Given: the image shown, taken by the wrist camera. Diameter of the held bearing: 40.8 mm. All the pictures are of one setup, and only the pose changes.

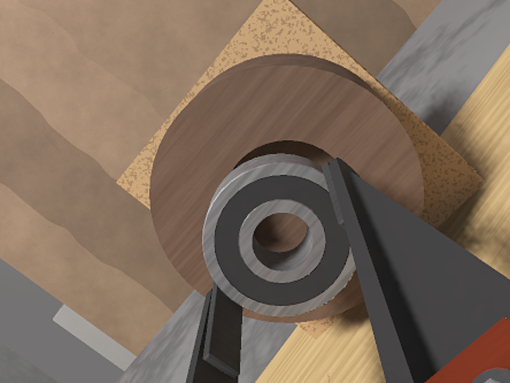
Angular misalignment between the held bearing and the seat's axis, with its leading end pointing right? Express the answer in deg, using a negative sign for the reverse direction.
-4

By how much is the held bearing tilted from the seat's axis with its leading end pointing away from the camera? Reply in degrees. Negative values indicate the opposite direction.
8

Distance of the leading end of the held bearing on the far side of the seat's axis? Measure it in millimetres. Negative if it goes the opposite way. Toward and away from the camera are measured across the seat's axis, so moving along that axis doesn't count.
-1.3
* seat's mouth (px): (287, 203)

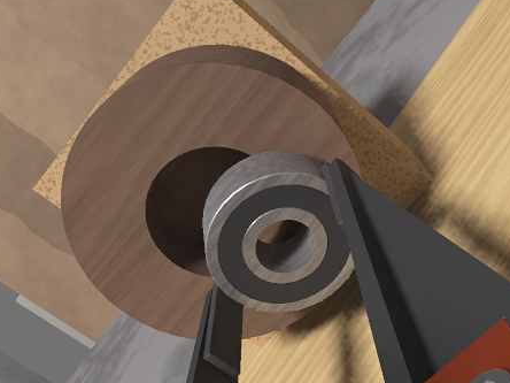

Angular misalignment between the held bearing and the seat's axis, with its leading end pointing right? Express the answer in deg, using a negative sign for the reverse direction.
-8

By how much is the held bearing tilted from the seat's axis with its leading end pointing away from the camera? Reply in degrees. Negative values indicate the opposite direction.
-1

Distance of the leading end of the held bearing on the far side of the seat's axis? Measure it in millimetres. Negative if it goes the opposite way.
-1.4
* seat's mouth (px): (216, 215)

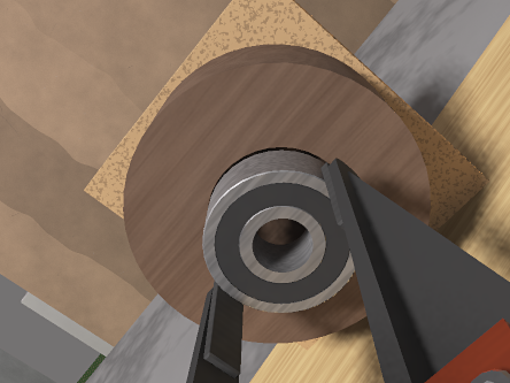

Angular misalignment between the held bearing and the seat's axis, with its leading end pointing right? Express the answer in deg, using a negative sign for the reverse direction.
0

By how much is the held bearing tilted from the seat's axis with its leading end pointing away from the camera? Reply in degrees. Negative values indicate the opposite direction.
0

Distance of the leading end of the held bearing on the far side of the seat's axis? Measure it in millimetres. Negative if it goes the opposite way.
0.0
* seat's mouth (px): (280, 216)

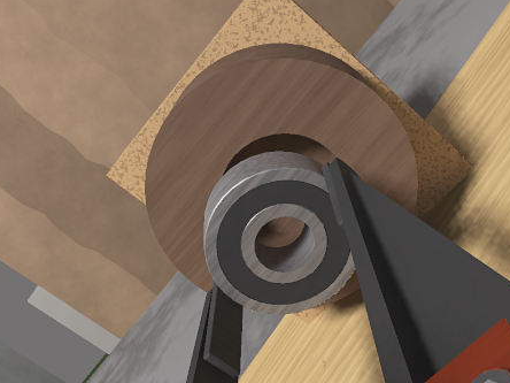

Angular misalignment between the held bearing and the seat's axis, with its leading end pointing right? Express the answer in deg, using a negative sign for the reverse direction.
-6

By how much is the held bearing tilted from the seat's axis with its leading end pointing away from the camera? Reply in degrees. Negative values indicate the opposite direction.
3

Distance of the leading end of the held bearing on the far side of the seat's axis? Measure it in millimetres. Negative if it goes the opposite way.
-1.8
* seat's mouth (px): (284, 195)

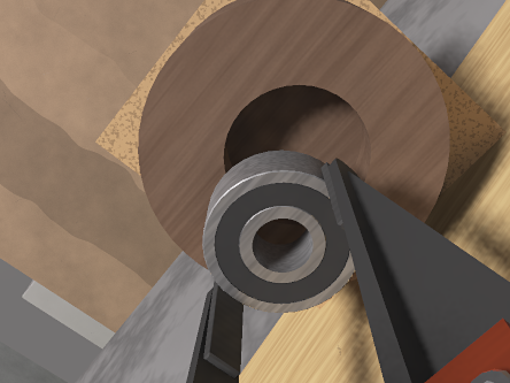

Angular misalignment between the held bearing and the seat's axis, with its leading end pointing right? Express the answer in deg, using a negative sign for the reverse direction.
0

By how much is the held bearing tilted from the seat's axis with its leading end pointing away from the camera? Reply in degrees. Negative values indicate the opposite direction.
0

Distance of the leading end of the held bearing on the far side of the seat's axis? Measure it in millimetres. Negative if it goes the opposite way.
15.1
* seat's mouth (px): (297, 158)

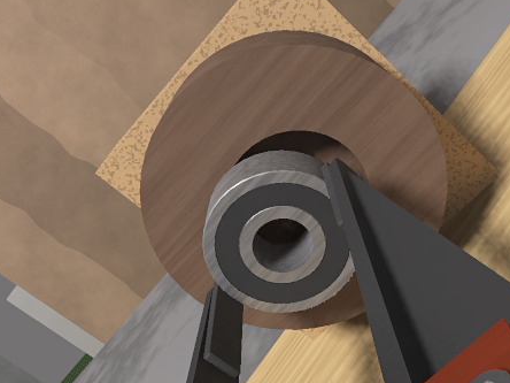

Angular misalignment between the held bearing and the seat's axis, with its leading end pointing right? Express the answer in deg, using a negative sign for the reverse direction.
1

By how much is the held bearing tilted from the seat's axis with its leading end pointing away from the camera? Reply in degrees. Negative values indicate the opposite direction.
0

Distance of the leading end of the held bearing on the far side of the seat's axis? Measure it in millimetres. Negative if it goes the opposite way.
3.4
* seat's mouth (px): (297, 200)

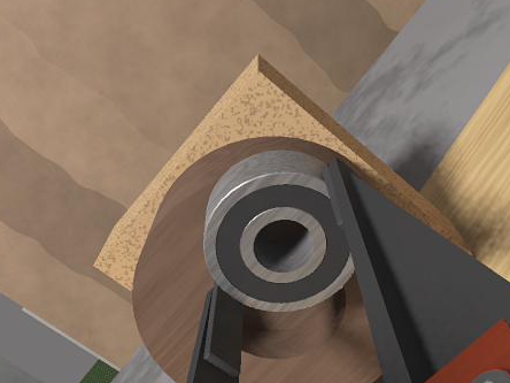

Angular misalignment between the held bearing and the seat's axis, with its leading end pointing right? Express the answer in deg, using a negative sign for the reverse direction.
-2

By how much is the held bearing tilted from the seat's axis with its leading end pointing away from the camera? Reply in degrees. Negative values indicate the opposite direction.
-2

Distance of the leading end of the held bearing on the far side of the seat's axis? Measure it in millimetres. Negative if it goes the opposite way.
-29.7
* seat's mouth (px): (278, 304)
